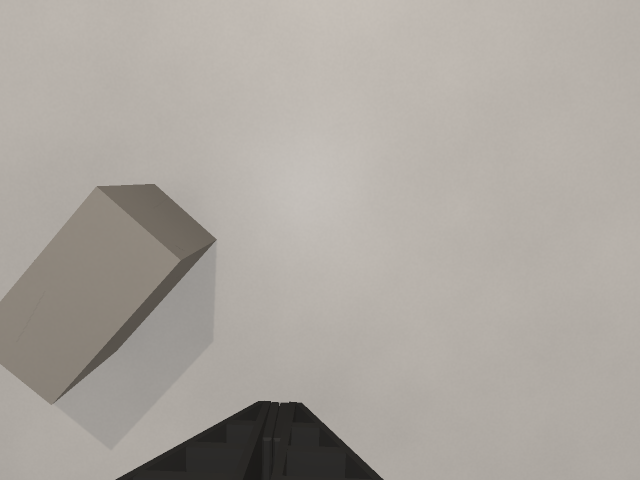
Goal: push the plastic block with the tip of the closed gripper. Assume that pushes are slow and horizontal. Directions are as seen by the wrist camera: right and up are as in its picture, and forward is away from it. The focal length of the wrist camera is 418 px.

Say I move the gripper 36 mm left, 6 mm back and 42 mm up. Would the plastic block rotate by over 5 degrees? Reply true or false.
true

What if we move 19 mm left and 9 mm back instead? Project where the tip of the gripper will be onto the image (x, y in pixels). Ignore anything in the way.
(197, 447)

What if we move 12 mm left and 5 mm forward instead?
(235, 423)

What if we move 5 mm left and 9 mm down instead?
(259, 464)

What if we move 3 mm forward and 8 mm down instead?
(280, 456)
